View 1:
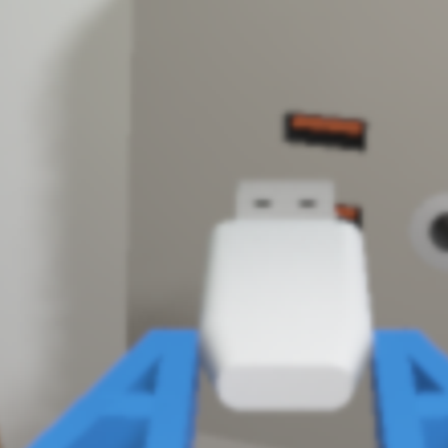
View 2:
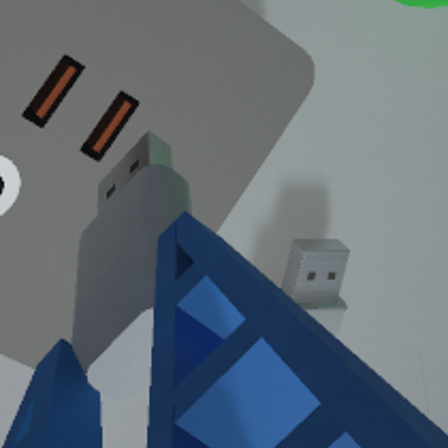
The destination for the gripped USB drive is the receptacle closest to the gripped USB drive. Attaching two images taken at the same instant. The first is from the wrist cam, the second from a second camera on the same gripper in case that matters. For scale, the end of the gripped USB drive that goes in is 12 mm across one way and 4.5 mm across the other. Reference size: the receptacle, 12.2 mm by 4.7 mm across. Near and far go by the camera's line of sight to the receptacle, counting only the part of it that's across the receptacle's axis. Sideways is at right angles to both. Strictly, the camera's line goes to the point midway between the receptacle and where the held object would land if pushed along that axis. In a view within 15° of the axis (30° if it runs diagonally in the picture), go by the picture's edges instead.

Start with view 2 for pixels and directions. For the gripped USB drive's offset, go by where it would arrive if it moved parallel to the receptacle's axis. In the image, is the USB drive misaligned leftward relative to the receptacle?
Yes
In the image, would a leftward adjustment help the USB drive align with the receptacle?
No
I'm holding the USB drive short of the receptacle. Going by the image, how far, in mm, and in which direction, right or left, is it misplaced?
1.2 mm, left
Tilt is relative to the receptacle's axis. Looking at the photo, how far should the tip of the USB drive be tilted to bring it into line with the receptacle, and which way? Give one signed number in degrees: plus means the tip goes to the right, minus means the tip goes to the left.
-21°
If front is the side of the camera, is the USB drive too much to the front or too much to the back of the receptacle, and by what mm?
Too much to the front, 4.0 mm.
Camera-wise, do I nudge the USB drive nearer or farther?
farther
